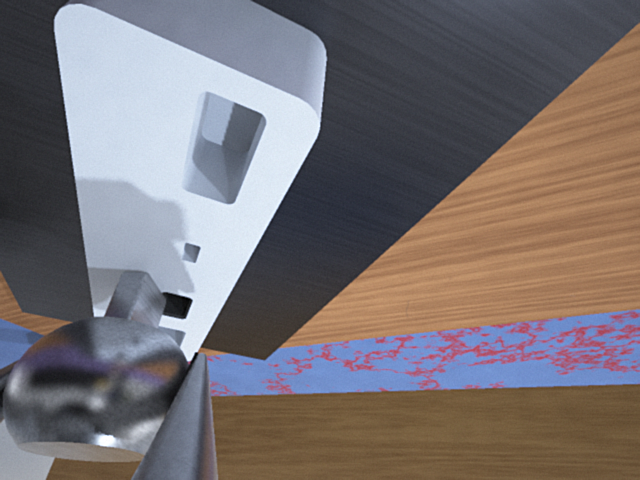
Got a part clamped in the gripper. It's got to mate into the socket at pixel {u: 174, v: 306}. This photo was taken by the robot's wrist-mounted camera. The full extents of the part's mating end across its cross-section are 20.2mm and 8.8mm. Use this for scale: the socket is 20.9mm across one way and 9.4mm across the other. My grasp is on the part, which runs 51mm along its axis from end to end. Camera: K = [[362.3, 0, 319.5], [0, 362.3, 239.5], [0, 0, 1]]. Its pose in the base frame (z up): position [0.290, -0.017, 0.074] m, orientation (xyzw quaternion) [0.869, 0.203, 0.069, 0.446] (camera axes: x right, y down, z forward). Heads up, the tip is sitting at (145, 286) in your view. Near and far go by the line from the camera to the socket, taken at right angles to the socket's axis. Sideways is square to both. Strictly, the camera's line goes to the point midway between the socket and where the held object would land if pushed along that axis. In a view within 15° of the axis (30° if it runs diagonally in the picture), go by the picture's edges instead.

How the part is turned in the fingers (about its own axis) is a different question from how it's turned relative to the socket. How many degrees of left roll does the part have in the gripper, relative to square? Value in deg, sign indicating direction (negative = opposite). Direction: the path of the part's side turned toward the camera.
0
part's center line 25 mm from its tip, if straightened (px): (118, 357)
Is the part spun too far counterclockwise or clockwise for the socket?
Counterclockwise
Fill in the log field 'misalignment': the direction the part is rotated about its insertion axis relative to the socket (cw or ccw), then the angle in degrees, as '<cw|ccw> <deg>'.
ccw 25
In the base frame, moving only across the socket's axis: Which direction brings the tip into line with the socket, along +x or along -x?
+x
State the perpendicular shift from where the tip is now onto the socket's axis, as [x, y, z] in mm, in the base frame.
[11.1, -13.0, 0.0]
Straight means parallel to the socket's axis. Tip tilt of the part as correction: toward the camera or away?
As correction, the tip should be tilted 3° toward the camera.
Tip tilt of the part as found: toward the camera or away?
As found, the tip is tilted 3° away from the camera.
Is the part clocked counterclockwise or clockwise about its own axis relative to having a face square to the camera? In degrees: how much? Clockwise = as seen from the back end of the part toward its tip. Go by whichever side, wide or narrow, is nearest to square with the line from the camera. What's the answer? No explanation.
29° counterclockwise
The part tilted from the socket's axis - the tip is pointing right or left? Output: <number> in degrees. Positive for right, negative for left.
-1
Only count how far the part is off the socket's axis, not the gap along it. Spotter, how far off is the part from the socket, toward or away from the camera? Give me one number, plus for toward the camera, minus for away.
+12 mm
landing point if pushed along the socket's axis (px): (146, 285)
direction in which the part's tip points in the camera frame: [0.01, -0.78, 0.62]
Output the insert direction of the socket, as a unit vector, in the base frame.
[0.00, 0.00, -1.00]
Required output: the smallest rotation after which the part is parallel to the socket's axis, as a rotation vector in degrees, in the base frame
[3, -2, 0]
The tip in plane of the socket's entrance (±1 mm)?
yes
